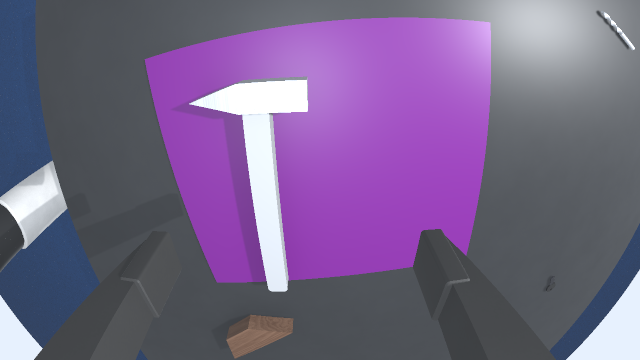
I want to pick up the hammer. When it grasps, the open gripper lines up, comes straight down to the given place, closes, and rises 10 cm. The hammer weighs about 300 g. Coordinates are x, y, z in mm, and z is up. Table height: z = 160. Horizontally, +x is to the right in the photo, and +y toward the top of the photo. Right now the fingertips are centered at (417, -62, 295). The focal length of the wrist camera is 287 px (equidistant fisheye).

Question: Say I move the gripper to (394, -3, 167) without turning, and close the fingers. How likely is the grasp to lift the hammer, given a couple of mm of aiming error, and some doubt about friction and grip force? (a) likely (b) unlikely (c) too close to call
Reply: b

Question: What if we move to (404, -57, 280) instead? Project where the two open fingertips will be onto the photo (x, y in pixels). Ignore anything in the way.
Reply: (161, 219) and (379, 219)

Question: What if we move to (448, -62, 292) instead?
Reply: (248, 249) and (478, 240)

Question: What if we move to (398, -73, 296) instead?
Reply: (147, 268) and (367, 275)
